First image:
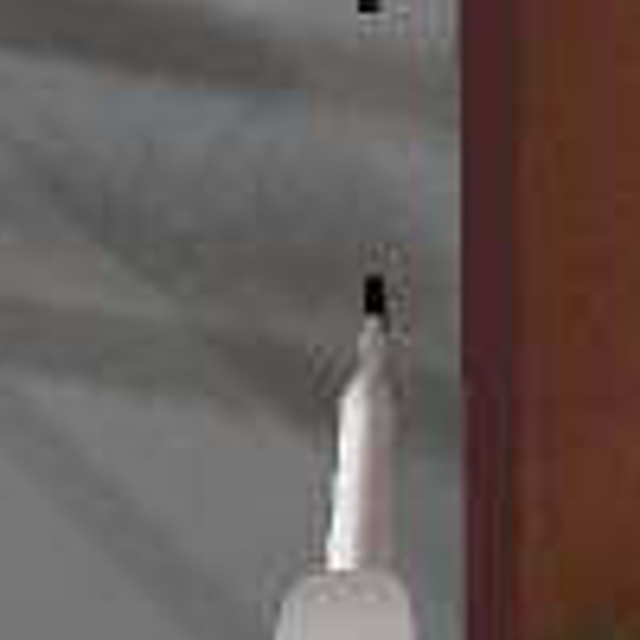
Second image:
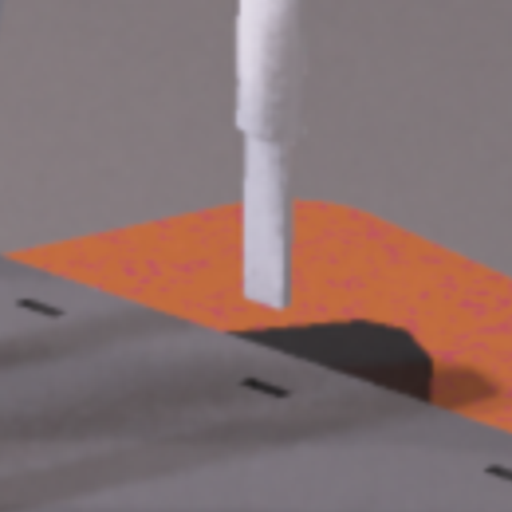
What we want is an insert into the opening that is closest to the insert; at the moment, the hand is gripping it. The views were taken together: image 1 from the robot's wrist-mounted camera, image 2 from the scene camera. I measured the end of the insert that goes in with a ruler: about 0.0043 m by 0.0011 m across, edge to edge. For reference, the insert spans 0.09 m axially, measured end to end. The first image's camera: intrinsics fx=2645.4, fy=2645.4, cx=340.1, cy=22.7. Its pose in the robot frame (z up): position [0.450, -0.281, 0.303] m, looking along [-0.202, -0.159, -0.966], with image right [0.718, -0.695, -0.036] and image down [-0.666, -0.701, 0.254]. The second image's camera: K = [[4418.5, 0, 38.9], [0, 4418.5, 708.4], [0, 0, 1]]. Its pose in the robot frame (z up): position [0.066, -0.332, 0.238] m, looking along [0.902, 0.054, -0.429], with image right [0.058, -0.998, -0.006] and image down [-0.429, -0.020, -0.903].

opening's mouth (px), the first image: [374, 306]
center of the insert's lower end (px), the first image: [372, 341]
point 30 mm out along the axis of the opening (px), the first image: [364, 467]
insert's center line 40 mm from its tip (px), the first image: [356, 587]
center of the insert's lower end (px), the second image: [267, 301]
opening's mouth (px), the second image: [265, 388]
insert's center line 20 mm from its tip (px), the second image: [271, 56]
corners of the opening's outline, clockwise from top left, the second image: [236, 382], [251, 377], [295, 393], [280, 398]
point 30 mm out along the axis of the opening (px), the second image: [272, 23]
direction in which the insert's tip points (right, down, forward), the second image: [0.01, 0.90, 0.43]
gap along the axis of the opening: 7 mm
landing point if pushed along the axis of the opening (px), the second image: [265, 388]
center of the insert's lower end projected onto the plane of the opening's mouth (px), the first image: [374, 306]
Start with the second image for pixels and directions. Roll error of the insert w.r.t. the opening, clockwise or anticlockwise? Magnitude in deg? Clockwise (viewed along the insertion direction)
Unclear from this view: probably between 16° clockwise and 13° anticlockwise. A closer look or another angle would help.
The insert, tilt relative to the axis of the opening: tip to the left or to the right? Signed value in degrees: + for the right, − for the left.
0
